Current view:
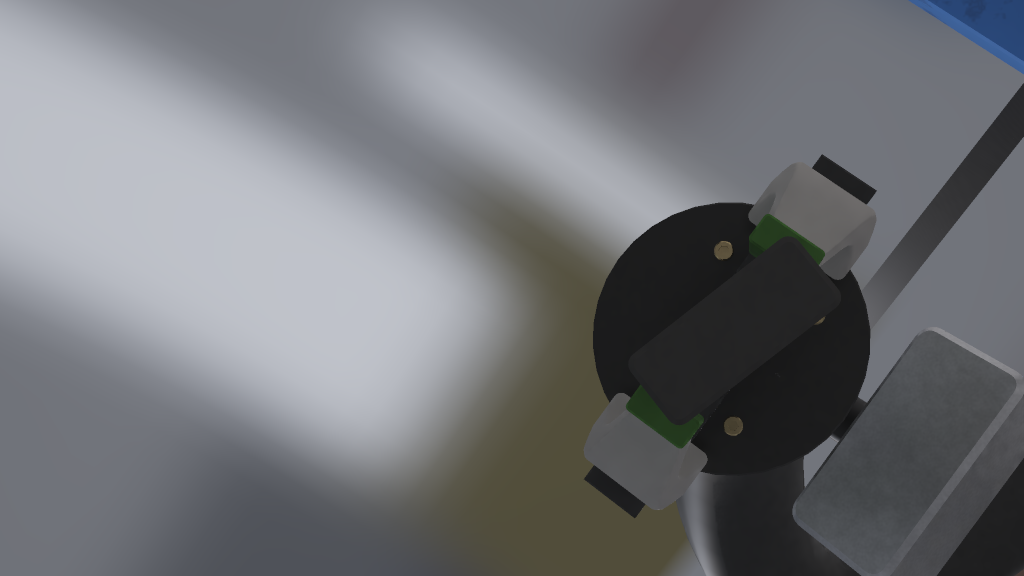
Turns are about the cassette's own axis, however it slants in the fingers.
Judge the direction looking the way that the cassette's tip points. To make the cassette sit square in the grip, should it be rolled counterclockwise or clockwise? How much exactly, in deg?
15.7° clockwise
